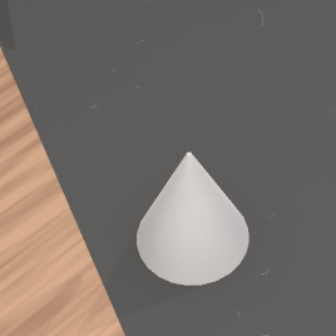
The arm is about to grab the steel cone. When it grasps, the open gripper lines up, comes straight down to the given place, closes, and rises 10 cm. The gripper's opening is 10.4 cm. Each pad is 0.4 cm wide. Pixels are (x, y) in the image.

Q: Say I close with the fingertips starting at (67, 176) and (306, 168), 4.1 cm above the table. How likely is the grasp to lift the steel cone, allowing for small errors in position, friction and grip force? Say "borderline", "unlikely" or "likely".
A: borderline
